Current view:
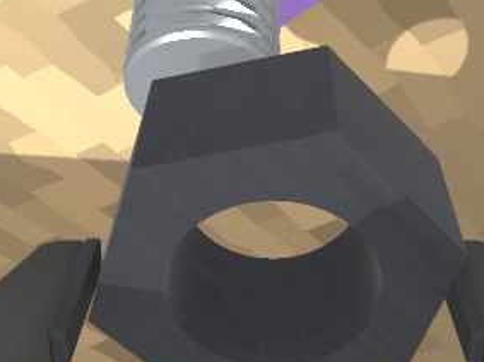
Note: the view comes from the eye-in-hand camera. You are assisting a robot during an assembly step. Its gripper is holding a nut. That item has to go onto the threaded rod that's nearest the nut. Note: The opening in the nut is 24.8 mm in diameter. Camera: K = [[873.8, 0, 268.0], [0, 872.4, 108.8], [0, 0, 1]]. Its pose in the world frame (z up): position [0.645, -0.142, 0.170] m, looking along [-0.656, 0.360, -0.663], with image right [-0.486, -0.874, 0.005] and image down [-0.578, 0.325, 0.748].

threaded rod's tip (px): (201, 90)
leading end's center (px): (272, 186)
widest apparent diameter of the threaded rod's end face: 147 px
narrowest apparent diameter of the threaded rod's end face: 99 px
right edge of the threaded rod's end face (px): (274, 92)
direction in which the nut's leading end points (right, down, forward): [0.00, -0.50, 0.87]
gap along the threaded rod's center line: 17.9 mm
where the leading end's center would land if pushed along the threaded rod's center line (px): (271, 89)

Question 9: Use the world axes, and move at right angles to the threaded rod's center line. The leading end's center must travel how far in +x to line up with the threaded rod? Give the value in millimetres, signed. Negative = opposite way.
4.8

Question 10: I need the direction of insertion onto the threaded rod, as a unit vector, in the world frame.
[0.00, 0.00, -1.00]

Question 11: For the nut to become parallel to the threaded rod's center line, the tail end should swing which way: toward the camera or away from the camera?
away
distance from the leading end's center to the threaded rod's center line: 10.4 mm
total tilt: 18.6 degrees
